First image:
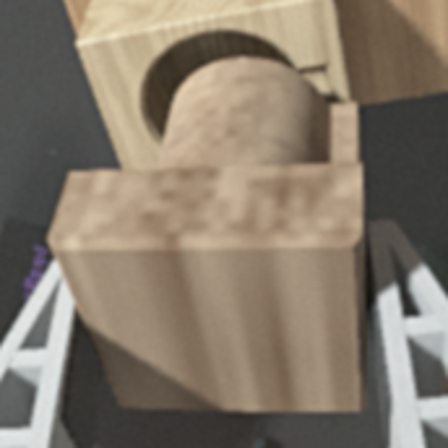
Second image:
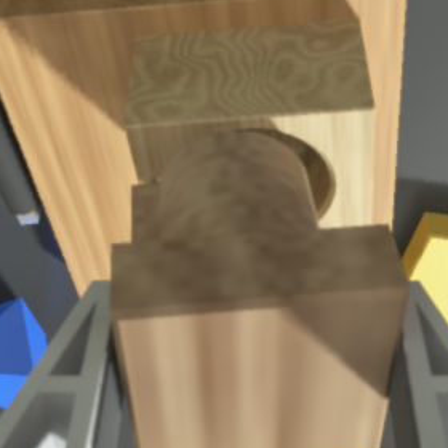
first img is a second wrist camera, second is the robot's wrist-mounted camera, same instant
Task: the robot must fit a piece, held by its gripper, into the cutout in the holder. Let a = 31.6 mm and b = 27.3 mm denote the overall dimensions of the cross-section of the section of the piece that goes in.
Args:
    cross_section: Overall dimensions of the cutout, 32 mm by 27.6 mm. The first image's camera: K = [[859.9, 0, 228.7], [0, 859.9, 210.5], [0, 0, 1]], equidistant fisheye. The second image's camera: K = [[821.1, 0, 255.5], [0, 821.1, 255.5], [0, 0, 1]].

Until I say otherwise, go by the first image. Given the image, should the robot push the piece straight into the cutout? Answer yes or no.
No. Tilt the piece's back end 5 degrees right and 5 degrees closer to the camera, pivoting on its leading end. Turn it 5 degrees counterclockwise, as seen from its back end. Move the piece 4.5 mm left and 1.6 mm closer to the camera. Then push it straight in.
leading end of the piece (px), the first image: x=251, y=123
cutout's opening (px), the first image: x=225, y=104
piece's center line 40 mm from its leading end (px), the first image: x=225, y=310
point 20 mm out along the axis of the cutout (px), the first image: x=221, y=176
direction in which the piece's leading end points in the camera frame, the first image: [0.11, -0.71, 0.69]
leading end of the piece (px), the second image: x=233, y=193
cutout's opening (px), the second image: x=256, y=190
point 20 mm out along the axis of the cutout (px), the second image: x=258, y=272
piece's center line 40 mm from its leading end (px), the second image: x=257, y=367
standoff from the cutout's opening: 3.1 mm
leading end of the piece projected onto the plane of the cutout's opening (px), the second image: x=233, y=181
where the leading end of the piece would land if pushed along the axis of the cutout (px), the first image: x=251, y=113
